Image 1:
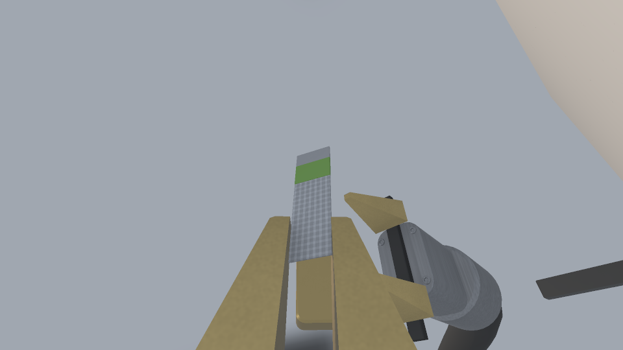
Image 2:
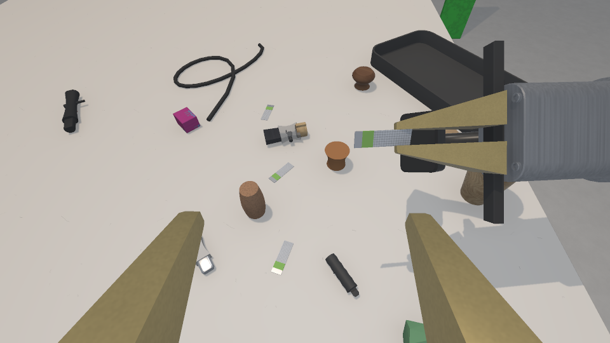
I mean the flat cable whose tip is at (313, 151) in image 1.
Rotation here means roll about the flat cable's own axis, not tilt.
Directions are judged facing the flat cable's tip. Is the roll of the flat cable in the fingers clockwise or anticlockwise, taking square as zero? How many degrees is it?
23 degrees clockwise
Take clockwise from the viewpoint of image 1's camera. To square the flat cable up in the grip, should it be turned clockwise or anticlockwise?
Clockwise
